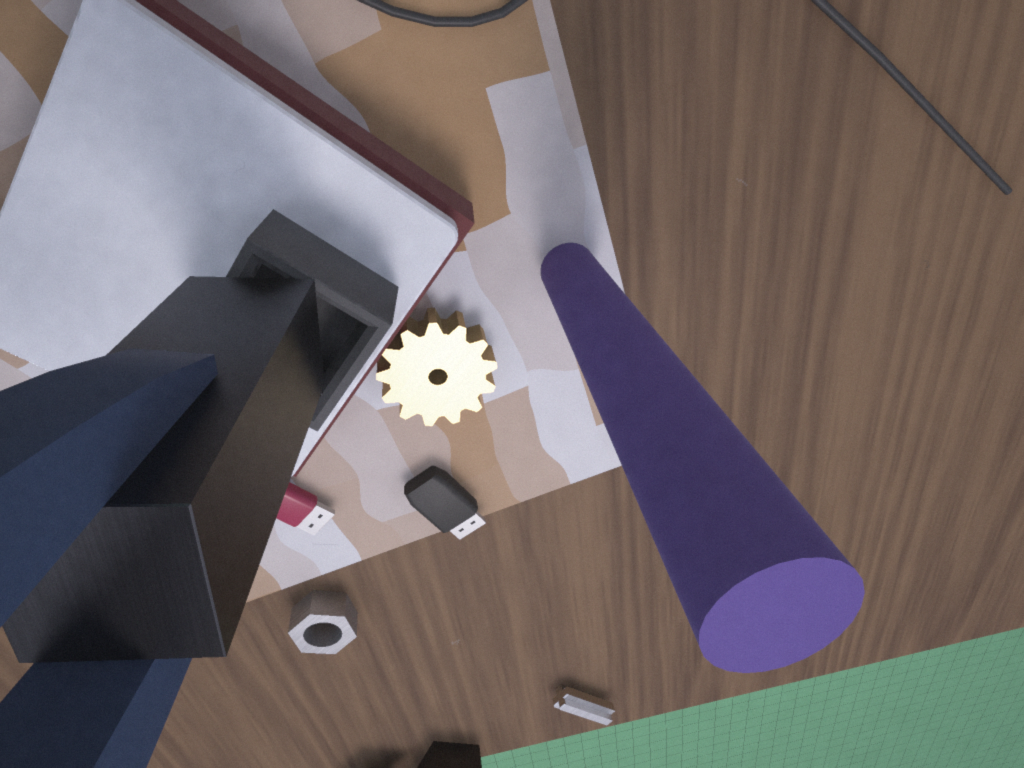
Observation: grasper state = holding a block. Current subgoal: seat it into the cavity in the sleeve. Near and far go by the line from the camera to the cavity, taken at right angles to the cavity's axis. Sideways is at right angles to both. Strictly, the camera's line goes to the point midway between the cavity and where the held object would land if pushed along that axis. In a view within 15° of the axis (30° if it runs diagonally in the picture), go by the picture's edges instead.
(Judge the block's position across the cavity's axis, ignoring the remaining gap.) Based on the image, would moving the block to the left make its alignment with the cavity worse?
Yes
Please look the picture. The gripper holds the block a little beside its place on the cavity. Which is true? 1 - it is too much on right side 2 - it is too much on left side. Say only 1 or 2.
2
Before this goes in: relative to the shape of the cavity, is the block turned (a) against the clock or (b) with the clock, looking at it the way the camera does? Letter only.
a
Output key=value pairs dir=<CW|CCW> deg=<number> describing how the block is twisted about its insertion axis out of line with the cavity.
dir=CCW deg=33.4
